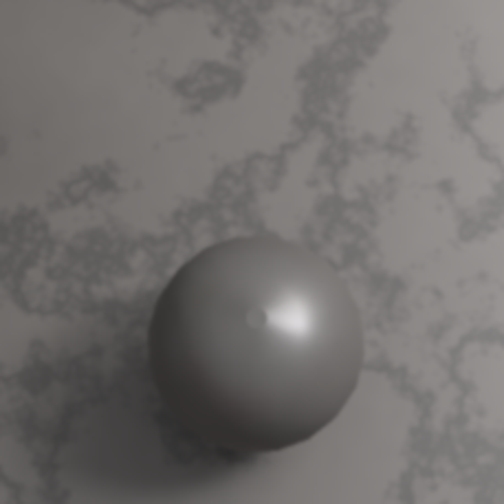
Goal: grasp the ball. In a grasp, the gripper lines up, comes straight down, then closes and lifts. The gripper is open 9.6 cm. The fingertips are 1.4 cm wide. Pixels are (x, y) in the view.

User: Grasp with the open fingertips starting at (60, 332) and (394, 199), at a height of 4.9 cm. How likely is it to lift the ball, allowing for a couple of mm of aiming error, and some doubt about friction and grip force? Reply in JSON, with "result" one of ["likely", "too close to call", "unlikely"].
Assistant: {"result": "unlikely"}
